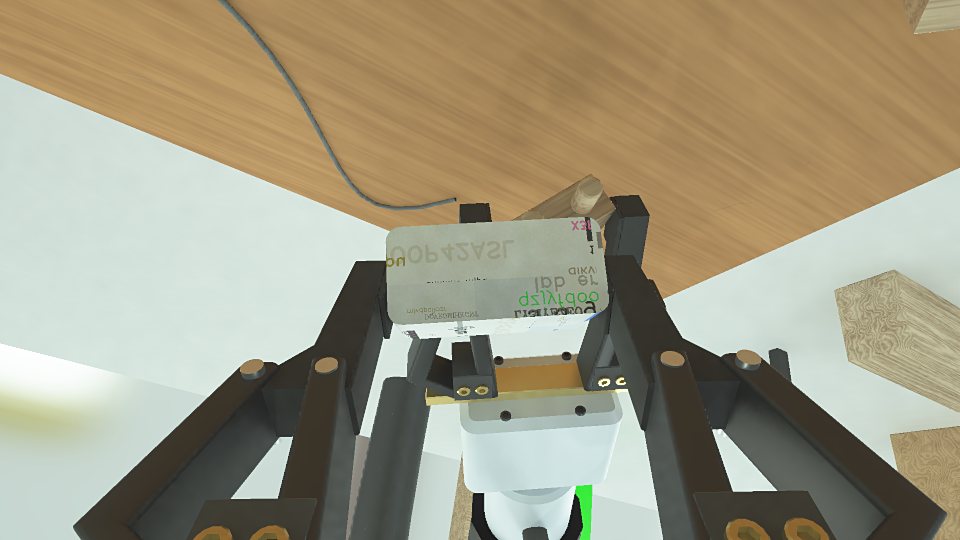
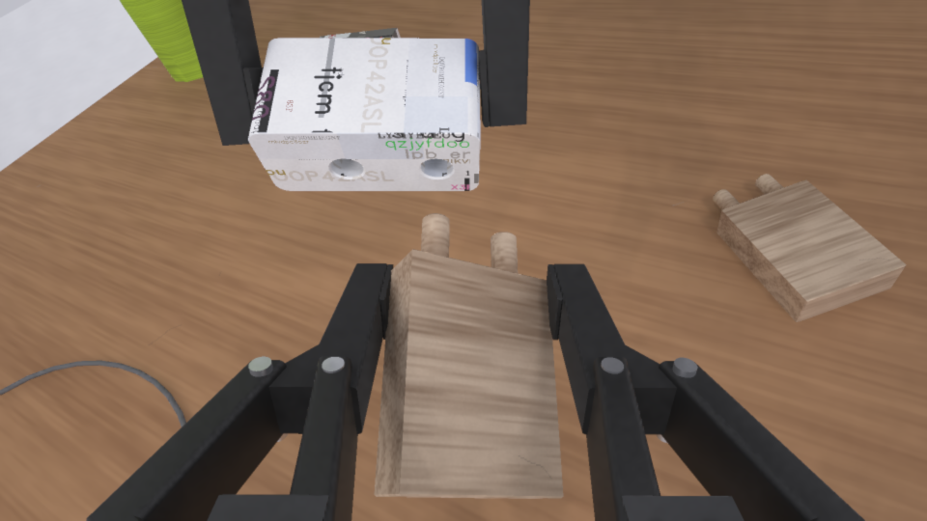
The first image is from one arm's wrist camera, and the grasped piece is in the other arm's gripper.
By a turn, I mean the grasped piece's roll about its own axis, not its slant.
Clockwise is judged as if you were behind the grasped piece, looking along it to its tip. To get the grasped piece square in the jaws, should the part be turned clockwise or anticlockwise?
anticlockwise
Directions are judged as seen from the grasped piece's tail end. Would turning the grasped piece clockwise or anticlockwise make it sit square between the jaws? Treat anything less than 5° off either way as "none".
anticlockwise
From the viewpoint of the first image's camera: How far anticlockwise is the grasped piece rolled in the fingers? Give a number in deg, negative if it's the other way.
28
